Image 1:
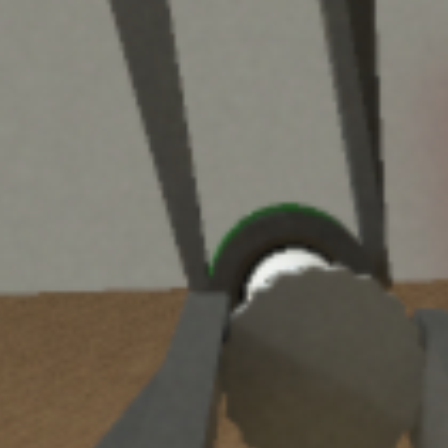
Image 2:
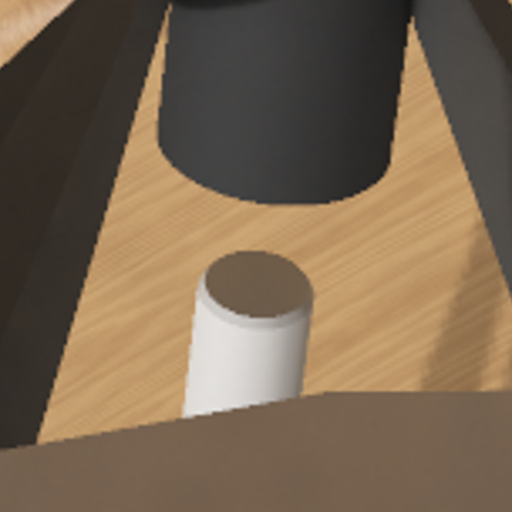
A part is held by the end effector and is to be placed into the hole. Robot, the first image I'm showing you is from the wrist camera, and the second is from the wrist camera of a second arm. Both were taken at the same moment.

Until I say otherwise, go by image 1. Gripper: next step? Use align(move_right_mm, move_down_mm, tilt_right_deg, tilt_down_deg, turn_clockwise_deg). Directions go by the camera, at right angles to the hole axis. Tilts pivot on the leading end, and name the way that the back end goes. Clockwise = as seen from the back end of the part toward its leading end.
align(0.2, 1.1, 0, 0, 0)

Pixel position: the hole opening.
(293, 297)

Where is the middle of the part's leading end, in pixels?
(295, 298)

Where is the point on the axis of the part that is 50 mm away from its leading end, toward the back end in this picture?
(305, 324)

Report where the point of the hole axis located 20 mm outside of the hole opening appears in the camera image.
(296, 306)

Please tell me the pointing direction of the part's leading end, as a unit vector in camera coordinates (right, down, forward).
[-0.04, 0.10, 0.99]

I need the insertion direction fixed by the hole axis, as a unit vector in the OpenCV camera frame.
[-0.04, 0.10, 0.99]

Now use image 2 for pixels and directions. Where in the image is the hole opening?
(274, 138)

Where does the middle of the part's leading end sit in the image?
(257, 282)

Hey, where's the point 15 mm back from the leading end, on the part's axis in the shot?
(243, 393)

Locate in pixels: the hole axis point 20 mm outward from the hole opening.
(255, 289)

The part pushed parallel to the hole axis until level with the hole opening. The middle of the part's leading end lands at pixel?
(274, 143)

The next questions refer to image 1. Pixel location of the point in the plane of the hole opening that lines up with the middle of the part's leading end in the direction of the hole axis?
(292, 291)
